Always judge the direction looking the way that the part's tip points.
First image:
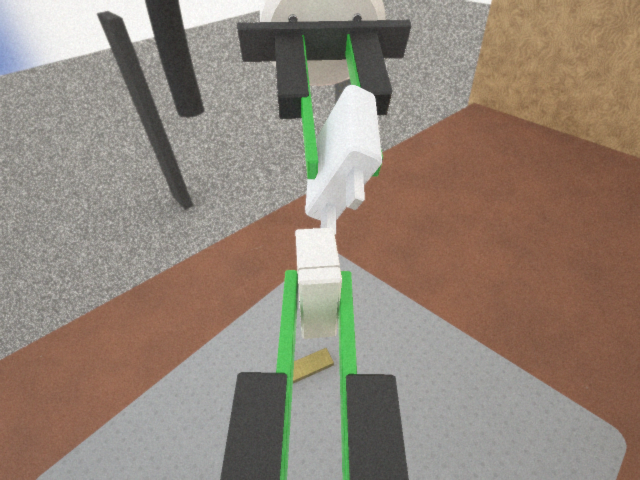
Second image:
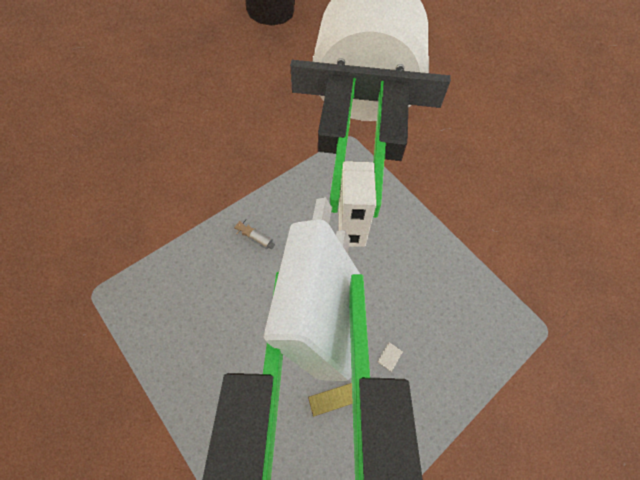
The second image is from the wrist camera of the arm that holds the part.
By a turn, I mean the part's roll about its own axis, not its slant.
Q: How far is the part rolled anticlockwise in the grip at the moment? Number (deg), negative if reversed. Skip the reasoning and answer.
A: 24.4
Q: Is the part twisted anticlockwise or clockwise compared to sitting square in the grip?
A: Anticlockwise
